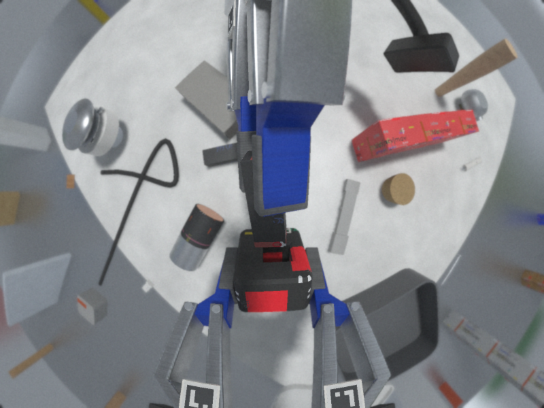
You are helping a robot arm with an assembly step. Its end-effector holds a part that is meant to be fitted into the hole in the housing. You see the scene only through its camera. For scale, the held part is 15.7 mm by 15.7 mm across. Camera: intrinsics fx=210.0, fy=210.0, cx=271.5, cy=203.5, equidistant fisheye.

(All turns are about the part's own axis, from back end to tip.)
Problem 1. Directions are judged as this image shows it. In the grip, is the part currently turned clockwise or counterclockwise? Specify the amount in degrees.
26° clockwise
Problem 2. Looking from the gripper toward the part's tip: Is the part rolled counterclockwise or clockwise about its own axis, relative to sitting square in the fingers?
Clockwise
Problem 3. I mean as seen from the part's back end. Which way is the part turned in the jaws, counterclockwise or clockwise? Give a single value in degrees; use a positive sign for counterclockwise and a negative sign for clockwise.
-26
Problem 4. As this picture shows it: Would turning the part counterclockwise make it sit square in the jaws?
Yes
